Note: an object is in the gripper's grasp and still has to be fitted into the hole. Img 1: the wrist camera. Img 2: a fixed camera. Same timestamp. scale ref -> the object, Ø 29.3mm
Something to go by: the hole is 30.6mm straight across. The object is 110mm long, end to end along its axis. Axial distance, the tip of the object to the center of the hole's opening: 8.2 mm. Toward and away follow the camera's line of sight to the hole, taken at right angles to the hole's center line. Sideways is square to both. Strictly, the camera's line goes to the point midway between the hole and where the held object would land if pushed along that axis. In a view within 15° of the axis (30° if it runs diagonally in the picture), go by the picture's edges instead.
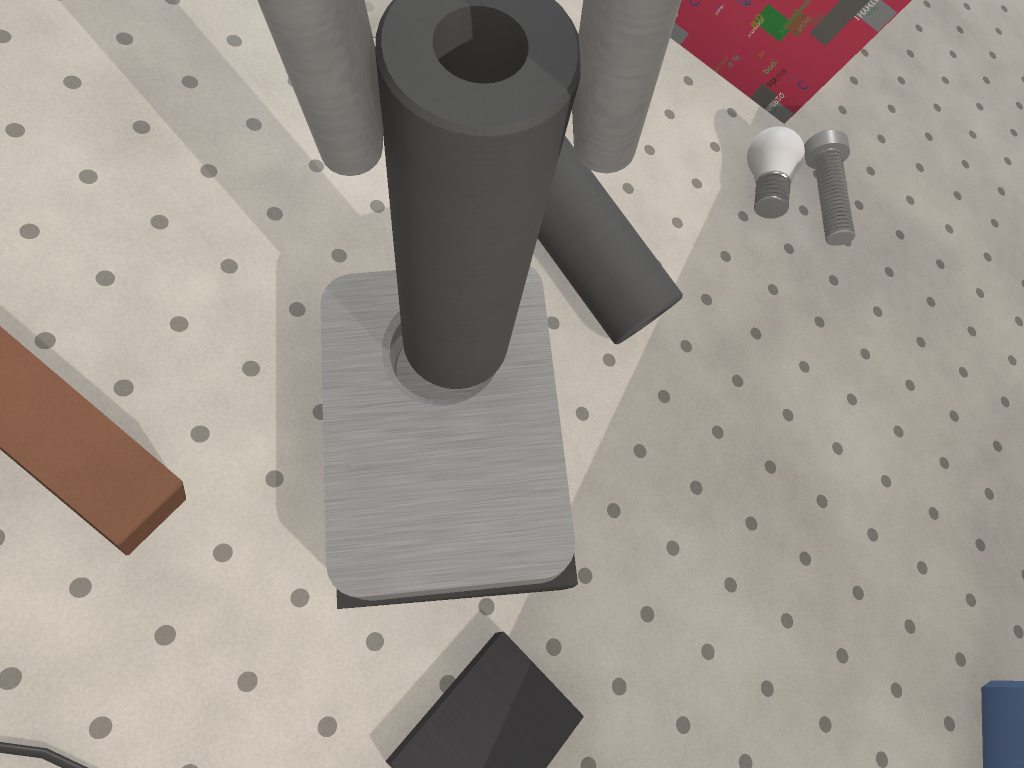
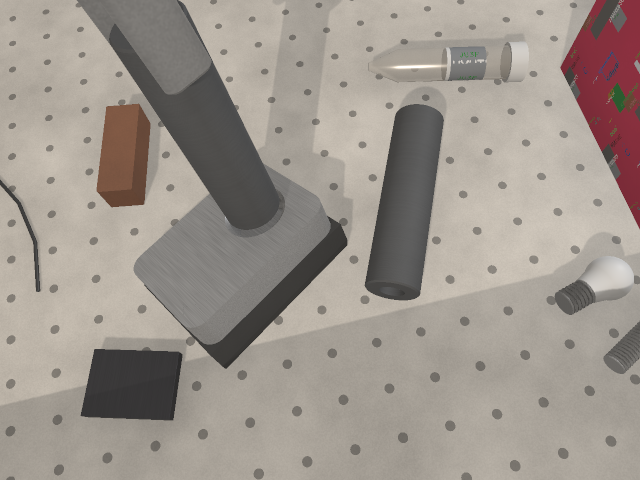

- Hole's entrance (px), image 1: (441, 348)
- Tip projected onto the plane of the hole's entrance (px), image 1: (457, 349)
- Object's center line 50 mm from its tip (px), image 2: (214, 140)
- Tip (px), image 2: (252, 206)
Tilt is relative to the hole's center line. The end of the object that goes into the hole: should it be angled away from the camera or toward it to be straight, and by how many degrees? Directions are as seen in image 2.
Toward the camera, 5°
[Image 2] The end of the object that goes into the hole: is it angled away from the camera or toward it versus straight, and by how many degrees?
Away from the camera, 5°
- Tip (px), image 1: (455, 339)
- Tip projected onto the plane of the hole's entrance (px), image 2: (258, 215)
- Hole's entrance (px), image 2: (254, 210)
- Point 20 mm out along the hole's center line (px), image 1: (436, 320)
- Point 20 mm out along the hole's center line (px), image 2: (239, 186)
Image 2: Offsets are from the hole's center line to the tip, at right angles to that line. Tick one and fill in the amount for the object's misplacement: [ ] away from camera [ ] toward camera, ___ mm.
Toward camera, 4.5 mm
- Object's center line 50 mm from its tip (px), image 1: (463, 252)
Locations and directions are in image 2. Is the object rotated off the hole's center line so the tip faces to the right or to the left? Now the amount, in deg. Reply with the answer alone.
Left, 1°
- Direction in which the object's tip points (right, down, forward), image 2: [0.23, 0.52, 0.82]
